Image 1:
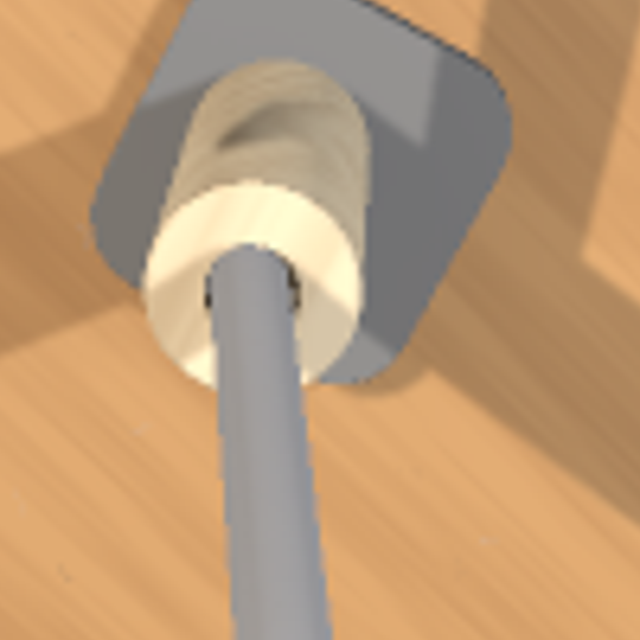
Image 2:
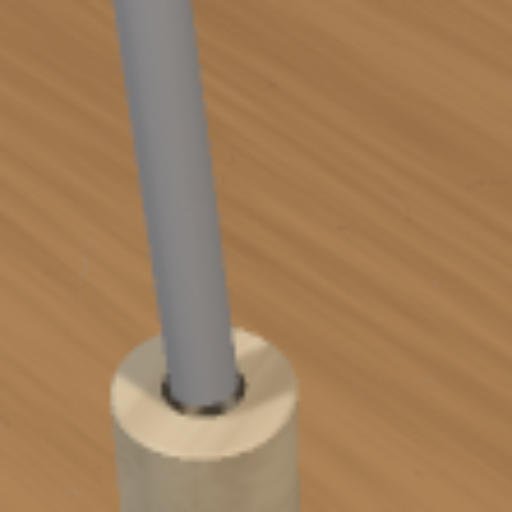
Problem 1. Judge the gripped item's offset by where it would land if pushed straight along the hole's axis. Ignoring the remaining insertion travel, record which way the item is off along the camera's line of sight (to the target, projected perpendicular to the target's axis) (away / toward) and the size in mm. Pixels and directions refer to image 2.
Toward, 1.4 mm
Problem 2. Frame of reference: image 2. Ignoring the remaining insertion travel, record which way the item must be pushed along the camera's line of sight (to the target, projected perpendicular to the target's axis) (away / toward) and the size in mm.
Away, 1.4 mm
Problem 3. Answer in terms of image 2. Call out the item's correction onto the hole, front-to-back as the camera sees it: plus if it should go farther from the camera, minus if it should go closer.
+1.4 mm
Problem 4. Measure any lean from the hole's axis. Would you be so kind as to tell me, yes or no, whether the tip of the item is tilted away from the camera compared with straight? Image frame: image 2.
No
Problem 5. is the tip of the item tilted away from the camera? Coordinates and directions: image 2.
no
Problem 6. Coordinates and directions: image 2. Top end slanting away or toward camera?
away
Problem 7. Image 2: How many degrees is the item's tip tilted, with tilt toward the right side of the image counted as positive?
4°
